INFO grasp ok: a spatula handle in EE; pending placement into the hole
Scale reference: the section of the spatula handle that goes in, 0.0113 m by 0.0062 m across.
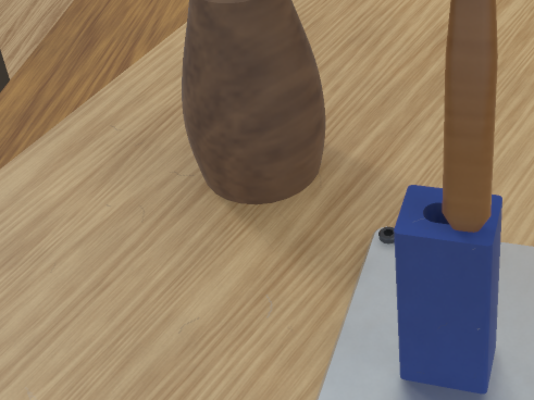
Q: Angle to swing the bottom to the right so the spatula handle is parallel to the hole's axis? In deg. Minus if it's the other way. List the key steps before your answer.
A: Bottom at (465, 227)
50 mm back along its center line: (472, 26)
If it were straight, that would be at (468, 49)
The difference has a component of 3.9 px to the right
At about 4.86 px/mm, that's 3.9 / 4.86 = 0.8 mm
Its upper end leans asin(0.8 / 50) = 1° that way, so its bottom points to the left
Answer: 1
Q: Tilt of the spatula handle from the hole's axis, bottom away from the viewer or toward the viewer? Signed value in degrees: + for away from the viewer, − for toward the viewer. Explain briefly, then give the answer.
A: If it were straight, the spatula handle would be seen about 47° from end-on
It's seen about 59° from end-on
Its upper end leans 59 - 47 = 12° away from the viewer, so its bottom points toward the viewer
Answer: -12
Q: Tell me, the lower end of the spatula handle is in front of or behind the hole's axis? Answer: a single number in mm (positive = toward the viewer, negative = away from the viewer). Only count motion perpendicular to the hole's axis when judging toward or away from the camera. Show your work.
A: Bottom at (465, 227), hole at (448, 214)
Gap along the axis ≈ 0.5 mm
Pushed straight in, it lands at (465, 229)
Its miss has a component of 14.6 px toward the viewer
Scale that way ≈ 2.84 px/mm
Offset = 14.6 / 2.84 = 5.1 mm
Answer: 5.1
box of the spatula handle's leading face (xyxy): [451, 222, 480, 232]
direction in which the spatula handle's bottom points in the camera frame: [0.06, 0.90, 0.44]
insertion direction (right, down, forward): [0.12, 0.78, 0.61]
